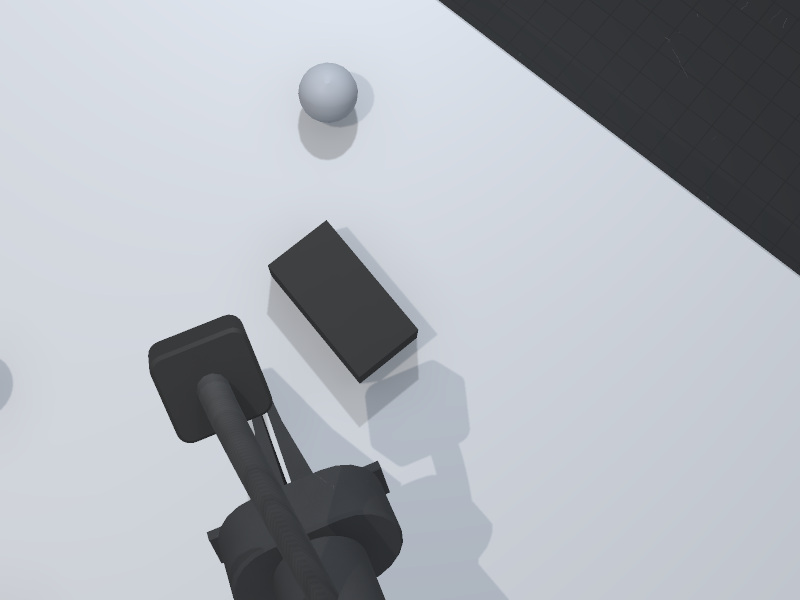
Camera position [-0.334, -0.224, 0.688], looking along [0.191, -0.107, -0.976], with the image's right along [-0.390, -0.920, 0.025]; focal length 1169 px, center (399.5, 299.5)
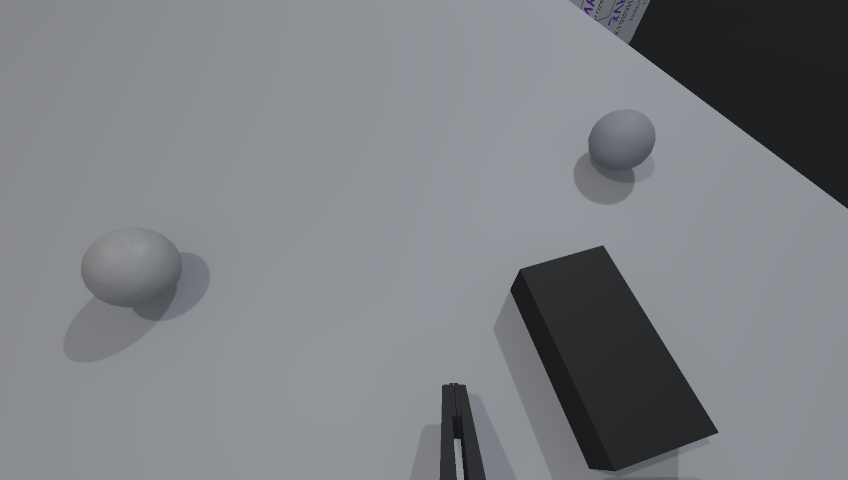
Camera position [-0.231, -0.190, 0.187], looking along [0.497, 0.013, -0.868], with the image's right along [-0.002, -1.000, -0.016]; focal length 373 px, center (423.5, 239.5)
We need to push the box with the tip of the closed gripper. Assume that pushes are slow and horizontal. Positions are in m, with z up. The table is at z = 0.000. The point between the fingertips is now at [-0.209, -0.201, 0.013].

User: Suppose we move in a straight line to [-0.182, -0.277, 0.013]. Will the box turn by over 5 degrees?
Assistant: Yes.
